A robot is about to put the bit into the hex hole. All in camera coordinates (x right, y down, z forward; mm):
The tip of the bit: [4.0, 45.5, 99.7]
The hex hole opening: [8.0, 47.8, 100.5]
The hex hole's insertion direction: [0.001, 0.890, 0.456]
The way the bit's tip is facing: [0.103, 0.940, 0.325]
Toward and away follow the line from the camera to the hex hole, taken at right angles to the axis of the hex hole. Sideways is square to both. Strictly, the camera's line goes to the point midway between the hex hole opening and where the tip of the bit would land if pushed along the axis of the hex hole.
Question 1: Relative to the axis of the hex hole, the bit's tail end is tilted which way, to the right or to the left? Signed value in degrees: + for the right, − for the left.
-6.5
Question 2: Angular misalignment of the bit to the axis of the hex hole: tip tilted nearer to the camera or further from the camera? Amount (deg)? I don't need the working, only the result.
7.6° nearer
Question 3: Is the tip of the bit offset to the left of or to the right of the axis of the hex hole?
left
